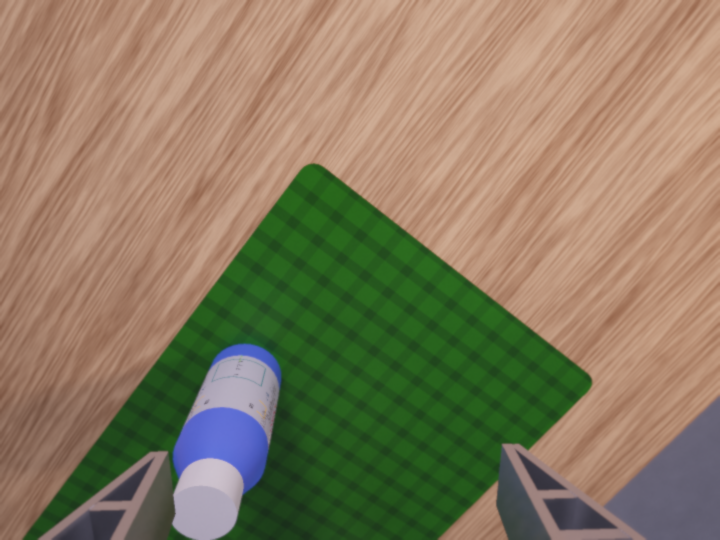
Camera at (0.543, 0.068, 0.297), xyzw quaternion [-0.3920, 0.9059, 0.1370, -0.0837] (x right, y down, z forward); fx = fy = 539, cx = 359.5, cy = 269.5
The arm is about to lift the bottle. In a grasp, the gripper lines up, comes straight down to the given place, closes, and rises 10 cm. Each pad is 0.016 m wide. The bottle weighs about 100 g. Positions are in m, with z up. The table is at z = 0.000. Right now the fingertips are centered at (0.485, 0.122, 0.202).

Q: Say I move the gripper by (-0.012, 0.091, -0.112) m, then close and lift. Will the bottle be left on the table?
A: Yes.

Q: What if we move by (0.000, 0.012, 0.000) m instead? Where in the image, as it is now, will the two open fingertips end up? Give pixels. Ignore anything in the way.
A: (135, 514) and (457, 506)

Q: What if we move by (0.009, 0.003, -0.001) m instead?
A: (130, 461) and (460, 453)
